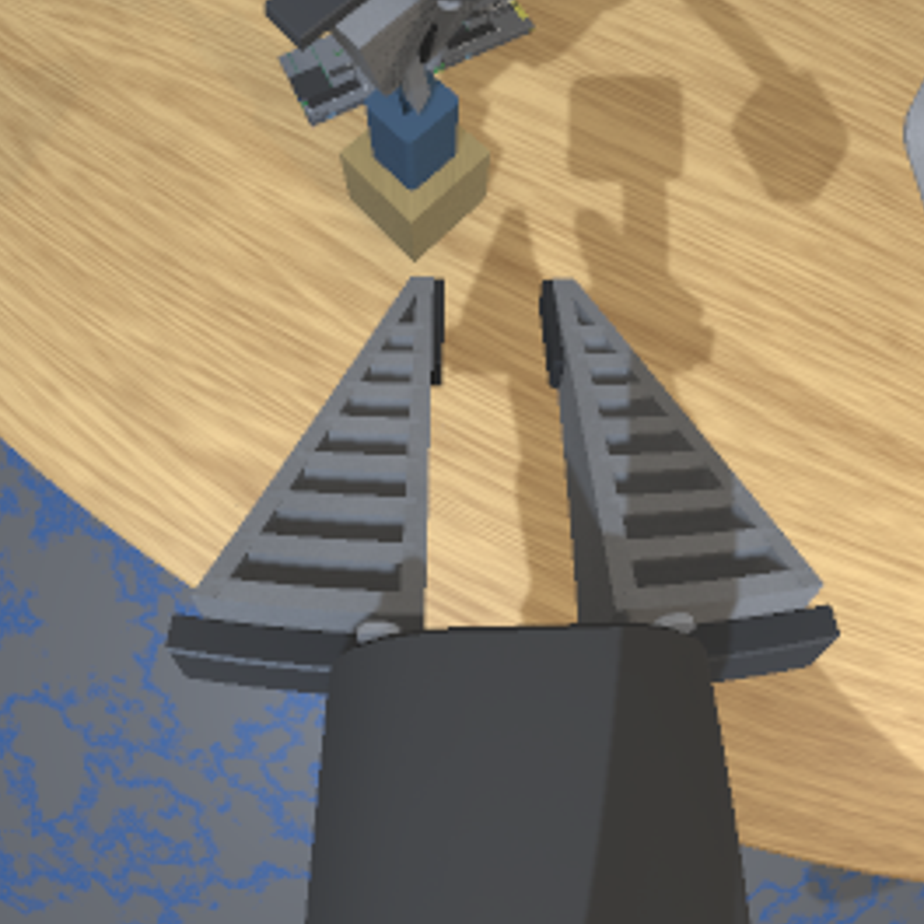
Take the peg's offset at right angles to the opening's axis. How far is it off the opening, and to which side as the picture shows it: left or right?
2.9 mm to the right

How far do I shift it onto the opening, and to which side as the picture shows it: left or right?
2.9 mm to the left

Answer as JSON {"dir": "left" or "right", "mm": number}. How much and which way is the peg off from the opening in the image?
{"dir": "right", "mm": 2.9}

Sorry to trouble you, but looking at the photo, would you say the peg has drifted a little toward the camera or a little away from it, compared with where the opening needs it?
toward

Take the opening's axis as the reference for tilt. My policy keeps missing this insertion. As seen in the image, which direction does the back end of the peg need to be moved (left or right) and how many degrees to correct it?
Right, 6.1 degrees

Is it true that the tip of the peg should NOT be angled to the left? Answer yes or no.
no

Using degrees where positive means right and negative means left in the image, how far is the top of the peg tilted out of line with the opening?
-6.1°
